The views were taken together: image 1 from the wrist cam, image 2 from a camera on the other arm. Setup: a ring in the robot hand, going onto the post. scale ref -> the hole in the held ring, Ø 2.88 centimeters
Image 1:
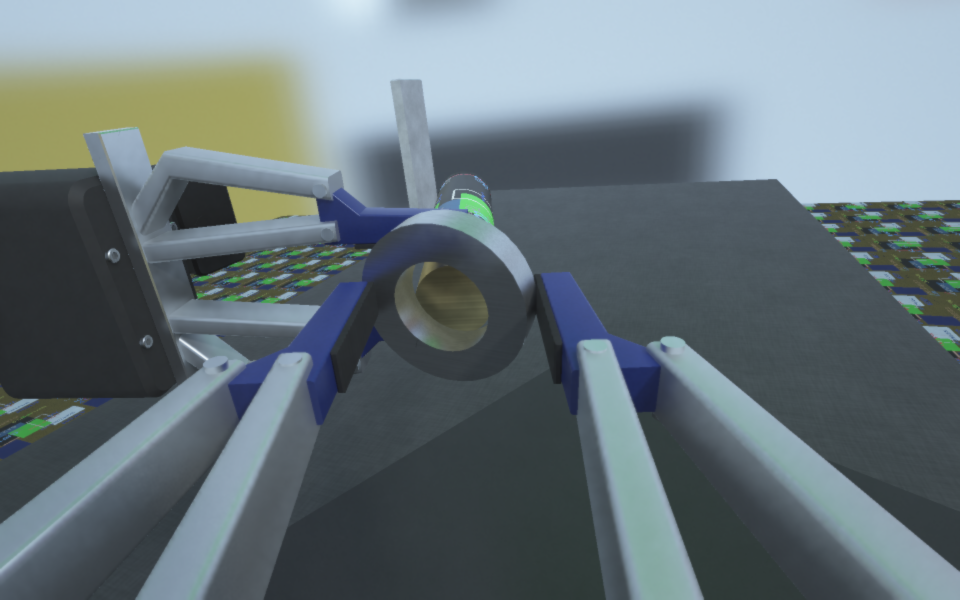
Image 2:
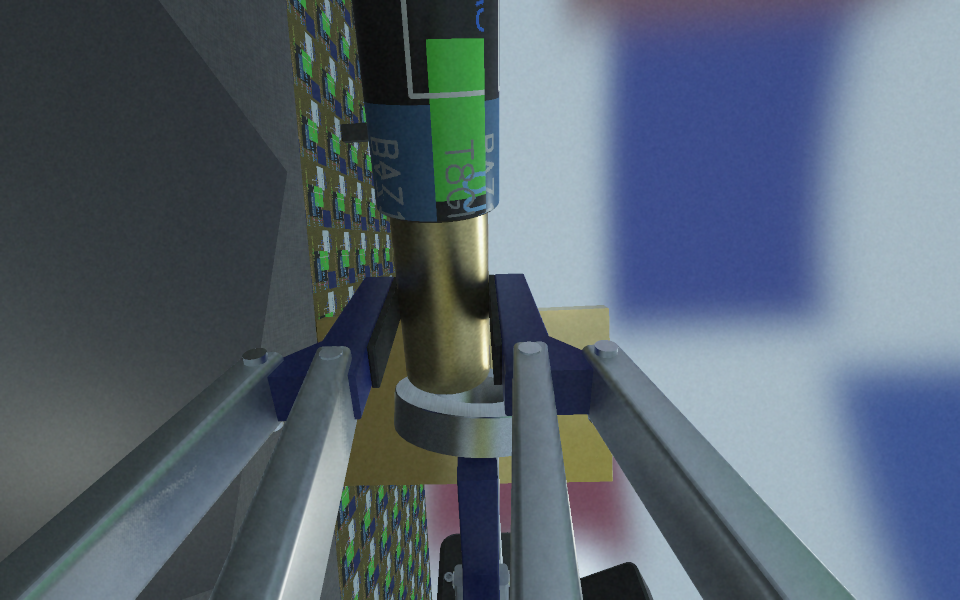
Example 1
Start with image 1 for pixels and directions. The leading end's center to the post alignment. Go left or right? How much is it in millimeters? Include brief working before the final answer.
Leading end at (455, 290), post at (454, 301)
Gap along the axis ≈ 9.0 mm
Pushed straight on, it lands at (456, 278)
Its miss has a component of 0.1 px right
Scale that way ≈ 3.11 px/mm
Offset = 0.1 / 3.11 = 0.0 mm
Final answer: 0.0 mm

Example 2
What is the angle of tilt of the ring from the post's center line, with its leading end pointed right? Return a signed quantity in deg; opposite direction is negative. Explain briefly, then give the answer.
Leading end at (455, 290)
10 mm back along its center line: (441, 306)
If it were straight, that would be at (454, 304)
The difference has a component of 11.8 px left
At about 3.54 px/mm, that's 11.8 / 3.54 = 3.3 mm
Its rear end leans asin(3.3 / 10) = 19° that way, so its leading end points right
Final answer: +19

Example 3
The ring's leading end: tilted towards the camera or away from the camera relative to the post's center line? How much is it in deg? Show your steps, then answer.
Leading end at (455, 290)
10 mm back along its center line: (441, 306)
If it were straight, that would be at (454, 304)
The difference has a component of 3.9 px away from the camera
At about 3.17 px/mm, that's 3.9 / 3.17 = 1.2 mm
Its rear end leans asin(1.2 / 10) = 7° that way, so its leading end points towards the camera
Final answer: 7° towards

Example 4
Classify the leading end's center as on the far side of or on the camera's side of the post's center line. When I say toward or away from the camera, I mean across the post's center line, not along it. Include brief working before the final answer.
Image 1: leading end at (455, 290), post at (454, 301)
Image 2: leading end at (475, 388), post at (448, 368)
Let g be the gap along the axis, d the offset away from image 1's camera, and s the offset to the right in image 1
s ≈ 0.0 mm
In image 1 it looks -3.6 mm out along the axis: 0.43 g + 0.9 d = -3.6
In image 2 it looks 6.9 mm out along the axis: 0.81 g + 0.05 d - 0.58 s = 6.9
Solving: g = 9.0 mm, d = -8.3 mm
Final answer: Camera's side
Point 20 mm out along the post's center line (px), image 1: (451, 331)
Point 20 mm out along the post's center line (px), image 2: (451, 418)
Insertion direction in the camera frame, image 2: [-0.02, -0.89, -0.46]
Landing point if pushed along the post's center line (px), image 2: (474, 364)

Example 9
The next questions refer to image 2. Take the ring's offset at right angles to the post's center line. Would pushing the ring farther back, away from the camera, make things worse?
Yes

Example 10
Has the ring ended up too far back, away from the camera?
Yes
